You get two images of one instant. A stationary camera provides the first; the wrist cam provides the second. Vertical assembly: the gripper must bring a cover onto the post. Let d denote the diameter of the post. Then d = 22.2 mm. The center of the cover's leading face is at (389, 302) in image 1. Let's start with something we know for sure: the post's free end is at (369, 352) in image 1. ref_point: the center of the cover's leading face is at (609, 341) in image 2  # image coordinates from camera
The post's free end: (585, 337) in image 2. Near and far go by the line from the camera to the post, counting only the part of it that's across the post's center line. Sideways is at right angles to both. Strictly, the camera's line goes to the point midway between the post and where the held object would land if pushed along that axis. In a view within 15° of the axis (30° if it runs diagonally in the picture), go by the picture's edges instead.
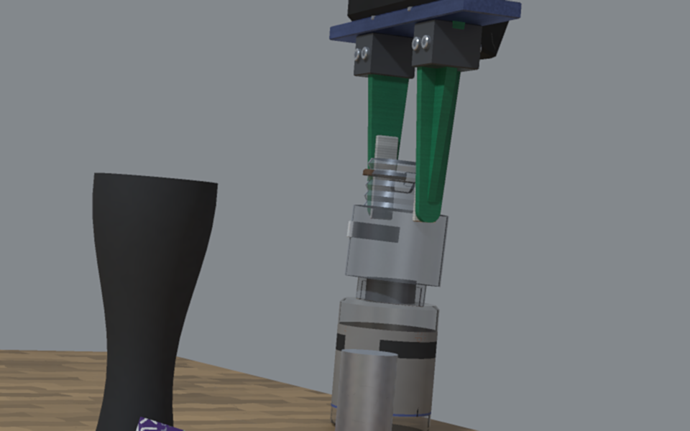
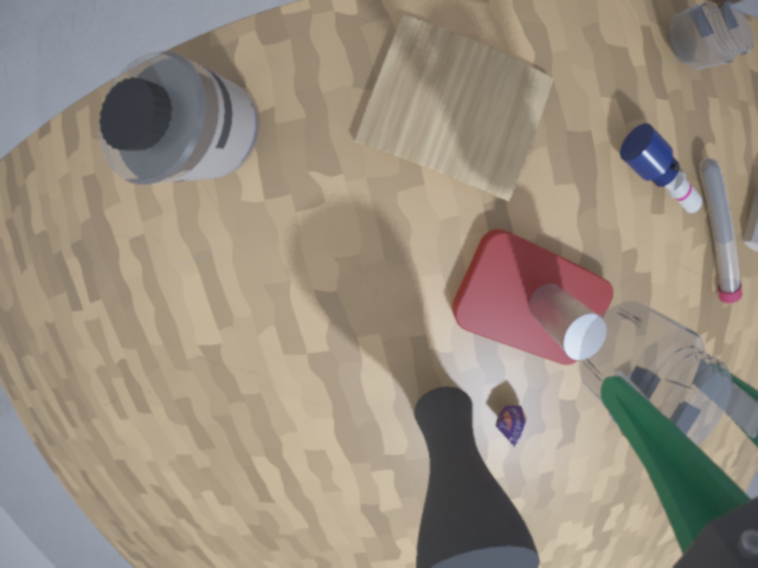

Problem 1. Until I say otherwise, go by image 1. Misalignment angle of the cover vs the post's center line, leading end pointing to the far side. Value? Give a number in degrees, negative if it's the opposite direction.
-1

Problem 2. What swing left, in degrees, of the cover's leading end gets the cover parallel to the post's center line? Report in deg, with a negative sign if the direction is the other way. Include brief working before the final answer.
Leading end at (389, 302)
50 mm back along its center line: (405, 177)
If it were straight, that would be at (400, 176)
The difference has a component of 5.0 px right
At about 2.53 px/mm, that's 5.0 / 2.53 = 2.0 mm
Its tail end leans asin(2.0 / 50) = 2° that way, so its leading end points left
Final answer: -2

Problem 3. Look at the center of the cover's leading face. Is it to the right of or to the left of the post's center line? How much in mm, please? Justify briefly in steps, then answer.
Leading end at (389, 302), post at (369, 352)
Gap along the axis ≈ 19.9 mm
Pushed straight on, it lands at (385, 352)
Its miss has a component of 15.8 px right
Scale that way ≈ 2.54 px/mm
Offset = 15.8 / 2.54 = 6.2 mm
Final answer: 6.2 mm right

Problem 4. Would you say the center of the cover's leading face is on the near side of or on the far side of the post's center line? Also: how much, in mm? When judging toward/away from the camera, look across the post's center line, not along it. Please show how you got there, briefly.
Image 1: leading end at (389, 302), post at (369, 352)
Image 2: leading end at (609, 341), post at (585, 337)
Let g be the gap along the axis, d the offset away from image 1's camera, and s the offset to the right in image 1
s ≈ 6.2 mm
In image 1 it looks 20.2 mm out along the axis: 1.0 g + 0.08 d = 20.2
In image 2 it looks 8.5 mm out along the axis: 0.64 g - 0.75 d - 0.14 s = 8.5
Solving: g = 19.8 mm, d = 4.4 mm
Final answer: 4.4 mm to the far side
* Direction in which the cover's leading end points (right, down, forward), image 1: [-0.12, 0.99, -0.02]
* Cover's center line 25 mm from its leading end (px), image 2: (645, 369)
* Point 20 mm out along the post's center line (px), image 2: (608, 358)
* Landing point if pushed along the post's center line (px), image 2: (586, 321)
